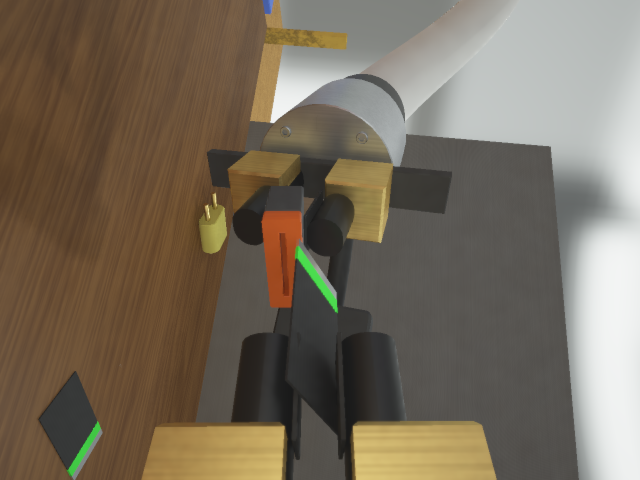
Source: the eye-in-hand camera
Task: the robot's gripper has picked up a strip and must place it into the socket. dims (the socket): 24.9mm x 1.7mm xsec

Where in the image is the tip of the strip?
(317,267)
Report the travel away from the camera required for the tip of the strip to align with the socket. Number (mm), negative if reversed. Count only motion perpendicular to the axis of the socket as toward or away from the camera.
1.1
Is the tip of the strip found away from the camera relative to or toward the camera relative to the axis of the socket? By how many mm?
toward, 1.1 mm
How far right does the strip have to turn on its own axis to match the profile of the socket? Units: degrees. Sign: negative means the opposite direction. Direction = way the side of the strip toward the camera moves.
29
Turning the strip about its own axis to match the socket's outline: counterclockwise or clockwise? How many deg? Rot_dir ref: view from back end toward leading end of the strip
clockwise, 29°
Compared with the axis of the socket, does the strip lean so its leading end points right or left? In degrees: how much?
0°
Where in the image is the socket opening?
(284,266)
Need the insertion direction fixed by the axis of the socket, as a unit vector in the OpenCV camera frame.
[0.00, -0.54, 0.84]
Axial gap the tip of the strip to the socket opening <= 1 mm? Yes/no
yes
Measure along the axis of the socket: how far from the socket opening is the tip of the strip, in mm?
0.7 mm
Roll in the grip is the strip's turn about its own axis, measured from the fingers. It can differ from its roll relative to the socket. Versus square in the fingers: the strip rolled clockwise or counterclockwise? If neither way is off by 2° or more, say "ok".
counterclockwise
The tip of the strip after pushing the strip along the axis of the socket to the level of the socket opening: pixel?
(317,265)
